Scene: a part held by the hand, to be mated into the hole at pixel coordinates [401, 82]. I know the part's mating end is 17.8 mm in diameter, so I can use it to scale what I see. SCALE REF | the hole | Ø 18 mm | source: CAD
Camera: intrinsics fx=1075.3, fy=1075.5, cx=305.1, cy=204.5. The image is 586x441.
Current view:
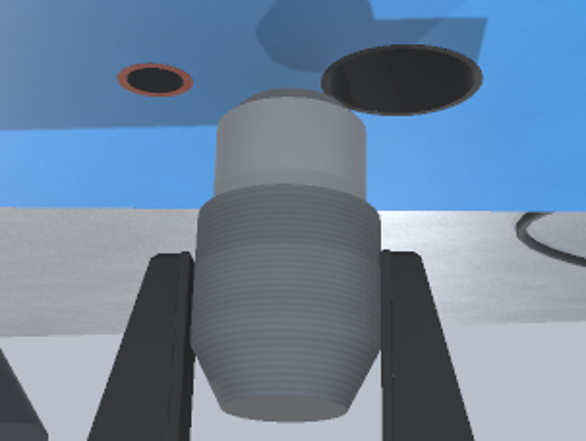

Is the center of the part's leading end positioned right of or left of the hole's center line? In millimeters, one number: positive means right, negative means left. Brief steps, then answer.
Tip at [292, 112], hole at [401, 82]
Gap along the axis ≈ 4.9 mm
Pushed straight in, it lands at [292, 75]
Its miss has a component of 108.6 px left
Scale that way ≈ 8.17 px/mm
Offset = 108.6 / 8.17 = 13.3 mm
Answer: -13.3

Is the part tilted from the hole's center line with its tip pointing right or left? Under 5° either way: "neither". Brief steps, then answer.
Tip at [292, 112]
30 mm back along its center line: [285, 356]
If it were straight, that would be at [289, 359]
The difference has a component of 2.8 px left
At about 9.06 px/mm, that's 2.8 / 9.06 = 0.3 mm
Its rear end leans asin(0.3 / 30) = 1° that way, so its tip points right
Answer: neither

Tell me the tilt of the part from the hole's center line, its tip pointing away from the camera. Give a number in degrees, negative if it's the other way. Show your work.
If it were straight, the part would be seen about 65° from end-on
It's seen about 62° from end-on
Its rear end leans 65 - 62 = 3° towards the camera, so its tip points away from the camera
Answer: 3

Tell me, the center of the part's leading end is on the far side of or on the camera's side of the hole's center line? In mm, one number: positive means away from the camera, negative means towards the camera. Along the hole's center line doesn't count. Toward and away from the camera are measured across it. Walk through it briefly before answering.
Tip at [292, 112], hole at [401, 82]
Gap along the axis ≈ 4.9 mm
Pushed straight in, it lands at [292, 75]
Its miss has a component of 8.0 px towards the camera
Scale that way ≈ 3.64 px/mm
Offset = 8.0 / 3.64 = 2.2 mm
Answer: -2.2
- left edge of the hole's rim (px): [328, 83]
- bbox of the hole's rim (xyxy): [328, 48, 475, 112]
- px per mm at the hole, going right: 8.1
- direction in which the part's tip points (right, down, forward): [0.02, -0.92, 0.39]
